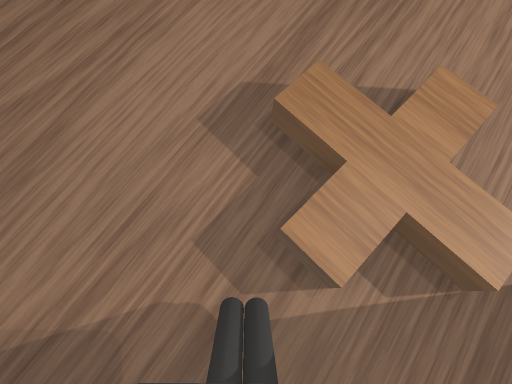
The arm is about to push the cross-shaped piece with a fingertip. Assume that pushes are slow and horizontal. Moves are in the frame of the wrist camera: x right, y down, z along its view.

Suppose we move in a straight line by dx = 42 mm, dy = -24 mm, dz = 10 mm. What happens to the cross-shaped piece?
It slides, and turns counterclockwise by about 10° (seen from above).
